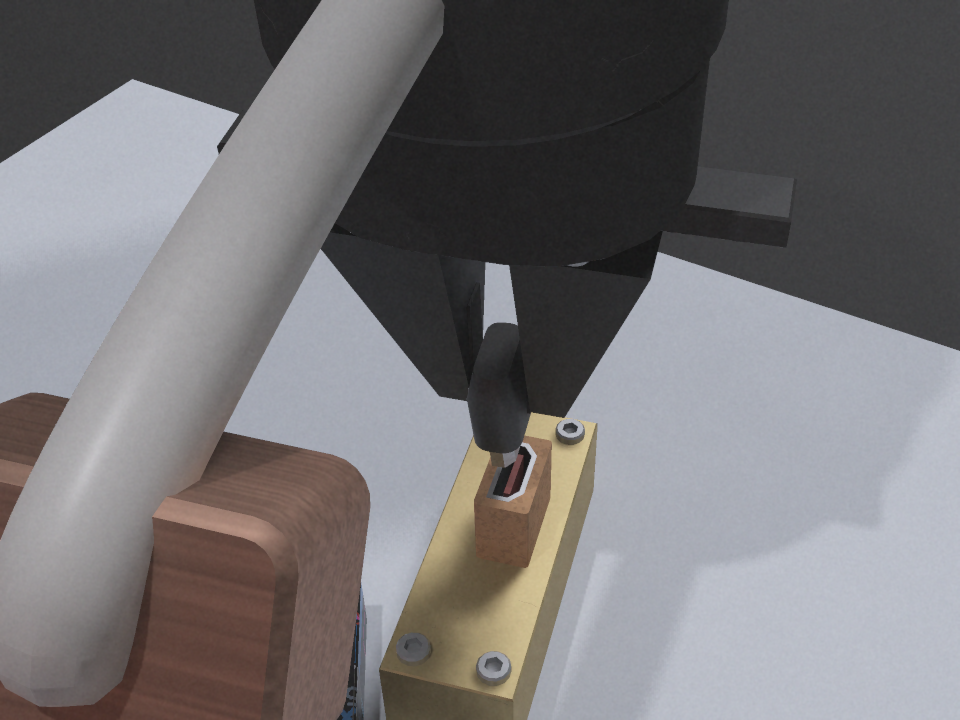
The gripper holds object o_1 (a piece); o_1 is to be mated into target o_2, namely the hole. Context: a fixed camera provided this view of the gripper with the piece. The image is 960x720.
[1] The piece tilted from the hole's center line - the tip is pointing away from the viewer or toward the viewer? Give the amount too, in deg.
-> Away, 6 degrees
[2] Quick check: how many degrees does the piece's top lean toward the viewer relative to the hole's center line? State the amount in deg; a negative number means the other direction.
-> +6
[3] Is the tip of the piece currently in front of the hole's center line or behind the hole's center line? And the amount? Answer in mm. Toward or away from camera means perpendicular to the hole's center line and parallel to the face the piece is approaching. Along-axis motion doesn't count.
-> Behind, 1.5 mm
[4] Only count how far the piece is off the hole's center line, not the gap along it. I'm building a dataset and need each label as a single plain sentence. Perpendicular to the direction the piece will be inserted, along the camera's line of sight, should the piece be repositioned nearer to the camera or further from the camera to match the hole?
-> It should be repositioned nearer to the camera.
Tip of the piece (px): (511, 441)
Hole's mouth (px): (513, 471)
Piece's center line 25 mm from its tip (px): (499, 361)
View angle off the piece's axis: 38 degrees
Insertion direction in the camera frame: [0.02, 0.73, 0.68]
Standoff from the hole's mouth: 7.6 mm
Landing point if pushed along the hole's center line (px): (511, 465)
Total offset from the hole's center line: 1.6 mm
